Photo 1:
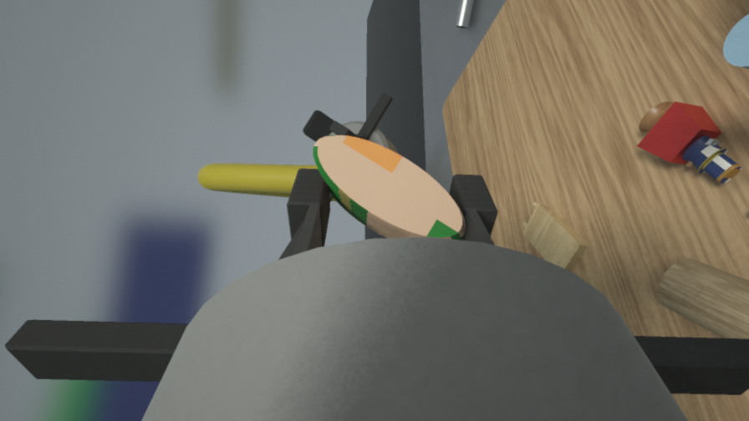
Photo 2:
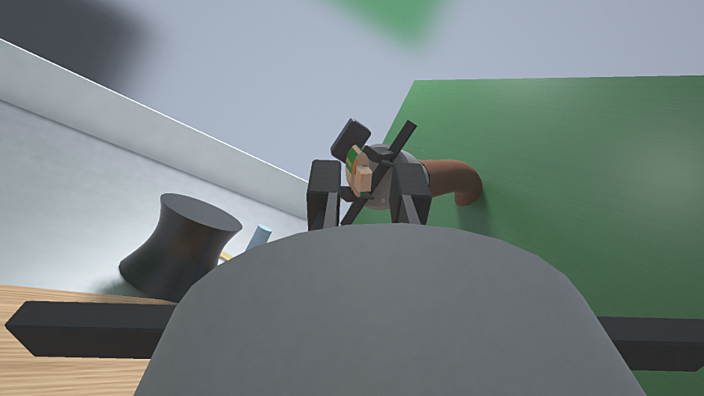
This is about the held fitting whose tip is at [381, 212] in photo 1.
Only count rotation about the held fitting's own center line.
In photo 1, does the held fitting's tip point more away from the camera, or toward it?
away
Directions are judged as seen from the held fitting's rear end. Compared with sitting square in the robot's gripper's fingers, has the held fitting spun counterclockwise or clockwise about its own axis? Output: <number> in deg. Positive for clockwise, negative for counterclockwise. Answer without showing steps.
30.4
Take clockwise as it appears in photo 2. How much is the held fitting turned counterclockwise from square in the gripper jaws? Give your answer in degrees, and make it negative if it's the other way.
30.4
